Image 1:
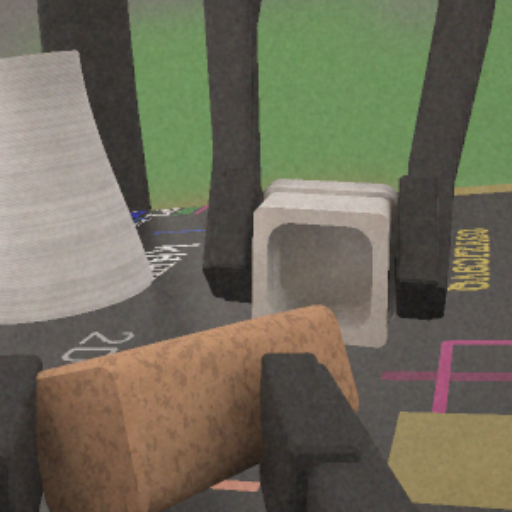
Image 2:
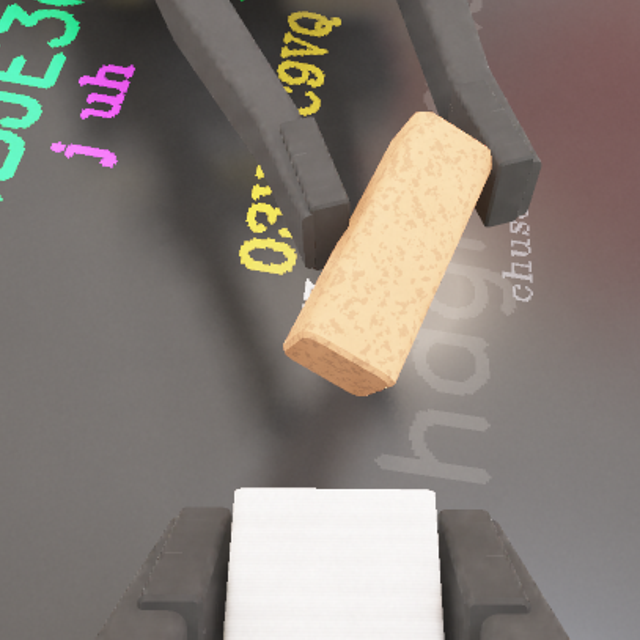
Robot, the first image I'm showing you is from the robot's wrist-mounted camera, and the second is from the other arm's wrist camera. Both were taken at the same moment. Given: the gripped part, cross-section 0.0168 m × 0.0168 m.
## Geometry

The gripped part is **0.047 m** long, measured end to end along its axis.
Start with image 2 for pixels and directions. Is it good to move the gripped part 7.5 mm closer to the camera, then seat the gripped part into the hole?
Not yet. Swing the gripped part's tail end 24.7° left and 6.1° farther from the camera, pivoting on its tip. Twist it 20.9° clockwise, as seen from its tail end. Then make that move, and push it straight in.

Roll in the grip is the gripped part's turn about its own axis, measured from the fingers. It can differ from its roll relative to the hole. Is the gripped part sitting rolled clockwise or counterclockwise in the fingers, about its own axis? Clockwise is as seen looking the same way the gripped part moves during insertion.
Counterclockwise
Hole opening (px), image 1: (318, 276)
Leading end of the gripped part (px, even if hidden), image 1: (303, 365)
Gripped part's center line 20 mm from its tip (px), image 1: (224, 393)
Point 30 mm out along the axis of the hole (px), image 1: (298, 329)
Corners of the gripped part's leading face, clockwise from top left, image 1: (251, 323), (331, 306), (360, 412), (275, 422)
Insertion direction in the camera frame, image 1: [0.29, -0.05, 0.95]
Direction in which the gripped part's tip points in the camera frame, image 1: [0.66, 0.06, 0.75]
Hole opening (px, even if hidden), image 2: (334, 514)
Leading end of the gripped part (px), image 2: (334, 368)
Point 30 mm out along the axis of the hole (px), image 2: (336, 315)
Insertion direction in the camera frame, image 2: [-0.01, 0.84, -0.54]
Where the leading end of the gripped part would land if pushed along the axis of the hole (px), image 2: (332, 528)
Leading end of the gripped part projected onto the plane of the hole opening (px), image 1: (319, 316)

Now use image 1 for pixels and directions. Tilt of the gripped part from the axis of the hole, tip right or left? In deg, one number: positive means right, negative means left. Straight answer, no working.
+25.3

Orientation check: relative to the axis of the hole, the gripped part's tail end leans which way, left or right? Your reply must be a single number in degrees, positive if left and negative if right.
+25.3
